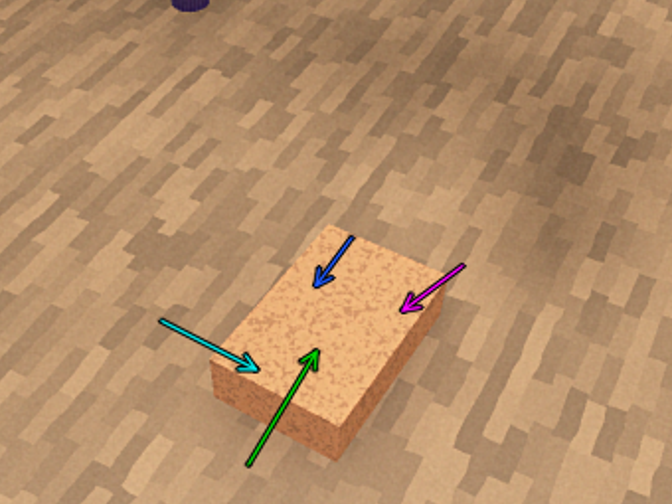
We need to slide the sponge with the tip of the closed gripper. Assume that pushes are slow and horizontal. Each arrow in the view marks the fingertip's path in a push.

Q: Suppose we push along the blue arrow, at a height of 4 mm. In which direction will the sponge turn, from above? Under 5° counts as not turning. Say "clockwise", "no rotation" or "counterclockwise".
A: counterclockwise
